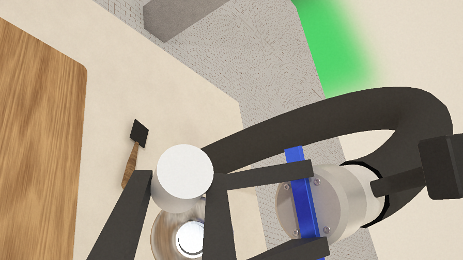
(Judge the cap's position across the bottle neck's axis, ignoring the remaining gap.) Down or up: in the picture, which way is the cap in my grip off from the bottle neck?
up

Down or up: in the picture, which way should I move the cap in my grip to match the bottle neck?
down

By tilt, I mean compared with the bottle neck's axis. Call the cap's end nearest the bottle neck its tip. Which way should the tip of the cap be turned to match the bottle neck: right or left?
Right

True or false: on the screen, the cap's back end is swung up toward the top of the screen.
True

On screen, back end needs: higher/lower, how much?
Lower, 12°

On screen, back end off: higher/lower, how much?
Higher, 12°

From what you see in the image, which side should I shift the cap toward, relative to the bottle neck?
The right

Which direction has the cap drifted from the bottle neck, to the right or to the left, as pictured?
It has drifted to the left.

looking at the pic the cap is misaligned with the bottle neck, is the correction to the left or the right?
to the right
